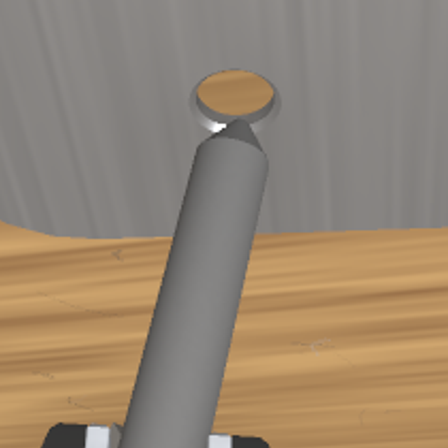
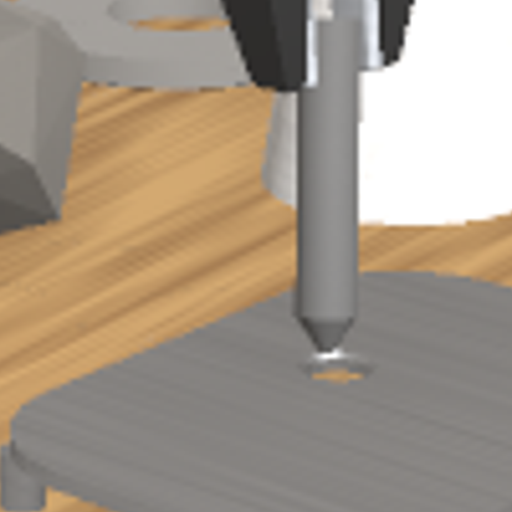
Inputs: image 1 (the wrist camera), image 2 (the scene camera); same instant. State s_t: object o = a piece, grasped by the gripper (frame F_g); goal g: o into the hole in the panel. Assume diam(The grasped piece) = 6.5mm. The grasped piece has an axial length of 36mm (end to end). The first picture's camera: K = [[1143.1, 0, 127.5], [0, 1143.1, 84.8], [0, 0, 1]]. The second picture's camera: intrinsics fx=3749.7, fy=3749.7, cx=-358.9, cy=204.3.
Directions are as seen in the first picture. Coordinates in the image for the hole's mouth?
(234, 103)
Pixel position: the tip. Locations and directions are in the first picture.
(241, 123)
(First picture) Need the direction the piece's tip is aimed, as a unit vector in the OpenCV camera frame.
[0.25, -0.79, 0.56]
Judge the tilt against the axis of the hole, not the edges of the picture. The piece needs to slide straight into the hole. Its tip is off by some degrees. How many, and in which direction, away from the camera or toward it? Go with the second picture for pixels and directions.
15 degrees, toward the camera.
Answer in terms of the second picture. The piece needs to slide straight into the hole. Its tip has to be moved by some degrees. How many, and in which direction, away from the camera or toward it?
15 degrees, away from the camera.
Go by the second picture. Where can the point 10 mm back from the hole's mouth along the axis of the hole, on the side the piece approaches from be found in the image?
(338, 278)
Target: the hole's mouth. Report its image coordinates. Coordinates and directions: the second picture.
(337, 366)
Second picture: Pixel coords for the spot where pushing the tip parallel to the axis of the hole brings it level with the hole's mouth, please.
(326, 364)
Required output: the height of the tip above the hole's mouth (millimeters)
1.4
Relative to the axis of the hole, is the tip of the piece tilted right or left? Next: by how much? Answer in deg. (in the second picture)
0°
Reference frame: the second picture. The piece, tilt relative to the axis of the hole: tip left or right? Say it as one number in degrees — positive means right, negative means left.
0
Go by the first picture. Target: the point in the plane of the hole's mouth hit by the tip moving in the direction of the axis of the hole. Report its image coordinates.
(241, 112)
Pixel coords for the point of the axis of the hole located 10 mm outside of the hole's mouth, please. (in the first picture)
(233, 187)
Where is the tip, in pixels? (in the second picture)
(326, 352)
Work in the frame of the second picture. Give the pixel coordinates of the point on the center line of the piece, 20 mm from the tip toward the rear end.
(327, 165)
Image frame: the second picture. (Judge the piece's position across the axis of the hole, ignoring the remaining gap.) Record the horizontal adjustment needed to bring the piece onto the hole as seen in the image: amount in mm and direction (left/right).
1.2 mm right
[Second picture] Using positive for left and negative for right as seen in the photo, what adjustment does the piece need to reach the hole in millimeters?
-1.2 mm
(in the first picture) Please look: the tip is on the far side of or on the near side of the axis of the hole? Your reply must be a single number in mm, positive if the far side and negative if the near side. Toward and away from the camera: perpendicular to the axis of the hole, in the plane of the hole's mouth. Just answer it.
1.1
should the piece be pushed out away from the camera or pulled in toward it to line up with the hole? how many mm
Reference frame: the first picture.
pulled in toward the camera, 1.1 mm
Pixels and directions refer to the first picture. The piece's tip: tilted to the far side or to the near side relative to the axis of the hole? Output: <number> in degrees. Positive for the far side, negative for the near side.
-10
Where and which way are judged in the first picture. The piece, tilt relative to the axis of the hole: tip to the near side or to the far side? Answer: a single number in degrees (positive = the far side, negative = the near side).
-10
